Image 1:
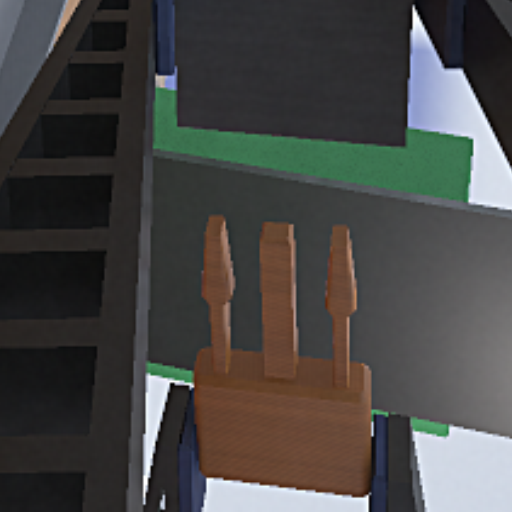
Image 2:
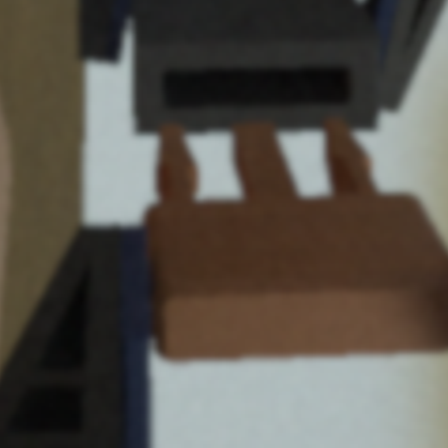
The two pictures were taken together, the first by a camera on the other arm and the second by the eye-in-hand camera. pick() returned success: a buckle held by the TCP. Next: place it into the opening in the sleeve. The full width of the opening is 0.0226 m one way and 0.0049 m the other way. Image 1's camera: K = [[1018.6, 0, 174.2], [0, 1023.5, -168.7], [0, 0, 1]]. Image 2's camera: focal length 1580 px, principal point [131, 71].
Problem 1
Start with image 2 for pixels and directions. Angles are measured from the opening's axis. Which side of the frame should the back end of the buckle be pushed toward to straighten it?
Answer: Left
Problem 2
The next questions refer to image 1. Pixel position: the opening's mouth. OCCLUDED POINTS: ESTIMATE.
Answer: [292, 114]
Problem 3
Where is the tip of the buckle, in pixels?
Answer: [276, 230]
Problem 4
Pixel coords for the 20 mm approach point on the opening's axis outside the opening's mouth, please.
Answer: [291, 239]
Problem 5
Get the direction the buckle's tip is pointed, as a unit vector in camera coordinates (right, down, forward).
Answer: [-0.06, -0.95, -0.30]
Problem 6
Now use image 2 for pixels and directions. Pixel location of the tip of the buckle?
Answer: [251, 140]
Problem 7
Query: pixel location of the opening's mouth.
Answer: [256, 87]
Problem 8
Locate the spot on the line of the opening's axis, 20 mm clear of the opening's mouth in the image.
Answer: [271, 142]
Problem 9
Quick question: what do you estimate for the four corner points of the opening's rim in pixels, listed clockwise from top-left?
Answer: [161, 69], [351, 65], [351, 105], [161, 109]
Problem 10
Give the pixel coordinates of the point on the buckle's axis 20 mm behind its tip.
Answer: [275, 211]
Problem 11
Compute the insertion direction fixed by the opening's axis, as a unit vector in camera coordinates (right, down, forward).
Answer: [-0.01, -0.28, 0.96]
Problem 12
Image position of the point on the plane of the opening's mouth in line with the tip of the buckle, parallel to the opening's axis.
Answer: [239, 88]
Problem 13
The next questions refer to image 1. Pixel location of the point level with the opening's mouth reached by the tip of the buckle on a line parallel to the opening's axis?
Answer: [277, 112]
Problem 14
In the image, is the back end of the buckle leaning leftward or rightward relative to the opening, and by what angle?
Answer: Rightward, 2°
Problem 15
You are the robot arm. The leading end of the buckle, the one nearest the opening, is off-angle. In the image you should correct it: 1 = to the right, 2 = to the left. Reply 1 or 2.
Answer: 1
